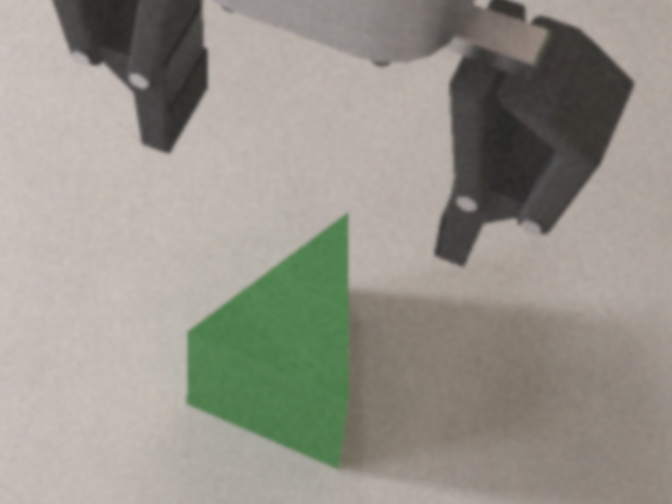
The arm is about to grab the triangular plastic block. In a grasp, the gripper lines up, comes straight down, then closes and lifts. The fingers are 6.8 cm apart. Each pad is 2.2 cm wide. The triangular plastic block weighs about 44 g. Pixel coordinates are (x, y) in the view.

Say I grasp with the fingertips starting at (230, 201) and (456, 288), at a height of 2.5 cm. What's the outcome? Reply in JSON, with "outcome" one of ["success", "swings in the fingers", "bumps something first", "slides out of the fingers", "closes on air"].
{"outcome": "success"}
